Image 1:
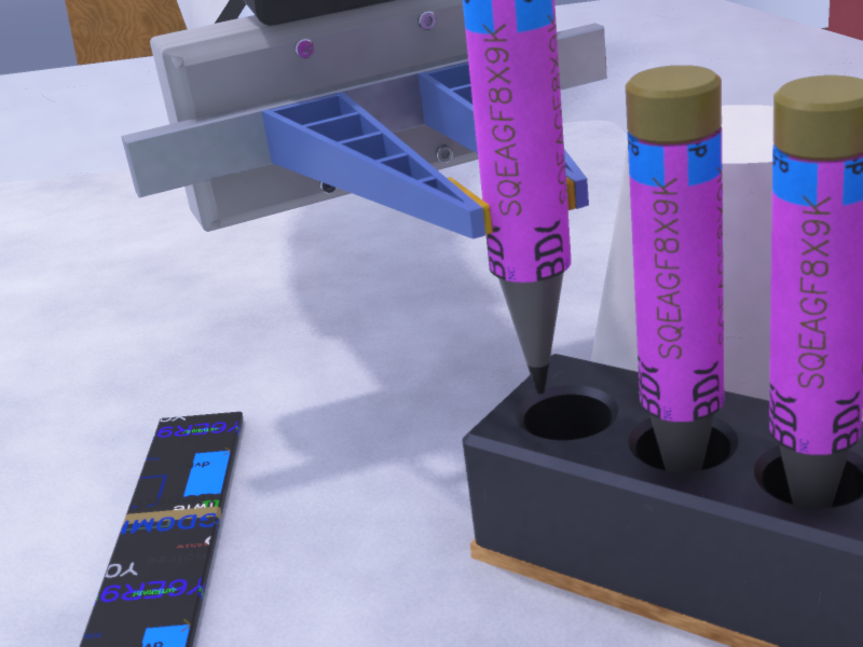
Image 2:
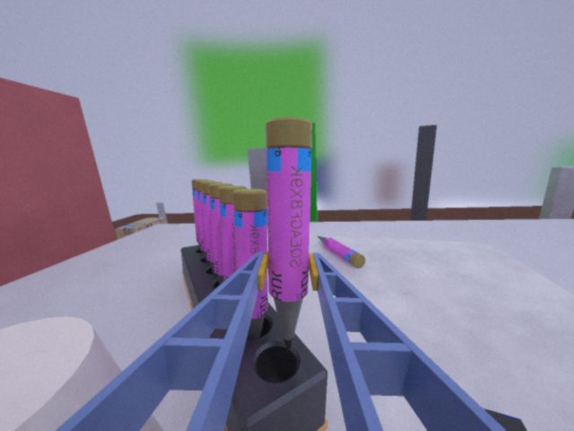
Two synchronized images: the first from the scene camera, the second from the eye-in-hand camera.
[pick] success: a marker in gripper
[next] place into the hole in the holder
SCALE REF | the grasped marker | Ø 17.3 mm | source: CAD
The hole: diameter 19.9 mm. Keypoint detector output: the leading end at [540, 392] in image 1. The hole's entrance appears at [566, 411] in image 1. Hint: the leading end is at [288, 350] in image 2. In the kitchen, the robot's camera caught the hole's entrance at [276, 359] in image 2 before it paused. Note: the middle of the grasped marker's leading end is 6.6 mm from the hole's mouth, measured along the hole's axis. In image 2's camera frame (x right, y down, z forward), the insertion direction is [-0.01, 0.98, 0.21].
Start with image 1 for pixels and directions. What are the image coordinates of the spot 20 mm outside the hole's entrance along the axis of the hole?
[560, 334]

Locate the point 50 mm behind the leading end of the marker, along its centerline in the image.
[523, 181]

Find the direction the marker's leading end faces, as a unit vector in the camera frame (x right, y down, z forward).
[0.11, 0.88, 0.46]

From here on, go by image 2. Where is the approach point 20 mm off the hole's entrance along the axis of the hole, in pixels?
[276, 323]

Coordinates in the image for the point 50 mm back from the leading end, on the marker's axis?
[288, 249]

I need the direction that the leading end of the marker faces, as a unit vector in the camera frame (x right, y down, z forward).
[0.00, 0.98, 0.21]

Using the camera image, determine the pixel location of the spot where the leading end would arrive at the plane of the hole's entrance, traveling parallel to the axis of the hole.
[288, 361]

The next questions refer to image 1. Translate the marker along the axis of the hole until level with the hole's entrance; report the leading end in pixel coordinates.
[542, 417]

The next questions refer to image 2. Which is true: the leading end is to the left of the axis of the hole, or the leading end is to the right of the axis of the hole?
Right

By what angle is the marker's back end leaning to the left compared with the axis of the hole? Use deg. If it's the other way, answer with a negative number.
0.6

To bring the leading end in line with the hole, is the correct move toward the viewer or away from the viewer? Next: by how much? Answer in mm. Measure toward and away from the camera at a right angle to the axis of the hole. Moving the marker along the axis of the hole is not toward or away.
Away, 1 mm

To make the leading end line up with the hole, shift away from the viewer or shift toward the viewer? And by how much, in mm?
Away, 1 mm
